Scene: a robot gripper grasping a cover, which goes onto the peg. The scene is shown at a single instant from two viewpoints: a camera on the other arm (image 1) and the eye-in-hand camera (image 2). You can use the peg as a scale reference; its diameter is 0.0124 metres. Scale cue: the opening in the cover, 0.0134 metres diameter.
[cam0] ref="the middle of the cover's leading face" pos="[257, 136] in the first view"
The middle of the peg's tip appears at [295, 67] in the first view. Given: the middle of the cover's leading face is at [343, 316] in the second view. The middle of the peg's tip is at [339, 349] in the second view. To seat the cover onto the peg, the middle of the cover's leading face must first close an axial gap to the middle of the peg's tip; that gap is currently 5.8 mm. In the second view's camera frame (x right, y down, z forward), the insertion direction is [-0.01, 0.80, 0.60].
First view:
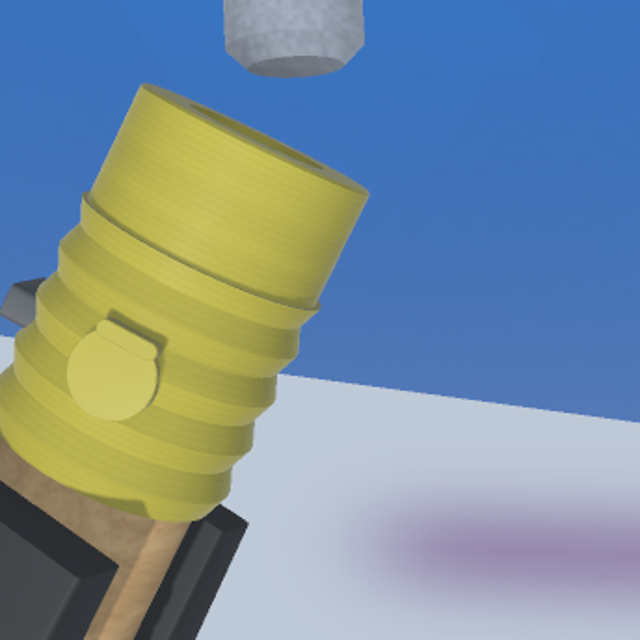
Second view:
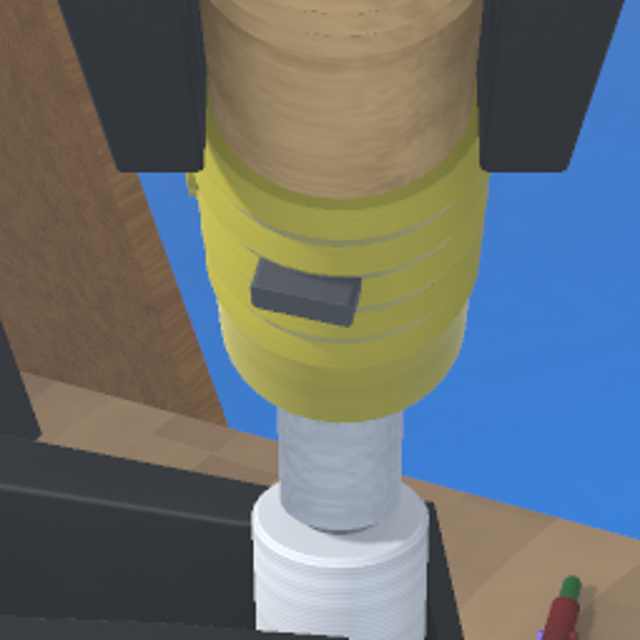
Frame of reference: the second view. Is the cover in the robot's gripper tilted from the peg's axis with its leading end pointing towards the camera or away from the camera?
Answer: away
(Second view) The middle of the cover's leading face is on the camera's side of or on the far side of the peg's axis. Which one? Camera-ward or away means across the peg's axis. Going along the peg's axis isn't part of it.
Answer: camera's side
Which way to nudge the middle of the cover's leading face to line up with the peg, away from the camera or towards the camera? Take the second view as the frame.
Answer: away
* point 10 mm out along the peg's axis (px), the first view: [301, 178]
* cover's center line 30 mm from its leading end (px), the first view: [115, 431]
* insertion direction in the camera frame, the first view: [-0.04, -0.99, 0.12]
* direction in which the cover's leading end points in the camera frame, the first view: [0.44, -0.90, -0.09]
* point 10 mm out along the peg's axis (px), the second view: [339, 254]
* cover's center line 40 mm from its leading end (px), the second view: [341, 22]
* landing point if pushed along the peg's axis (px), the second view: [343, 370]
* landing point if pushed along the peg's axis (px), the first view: [254, 73]
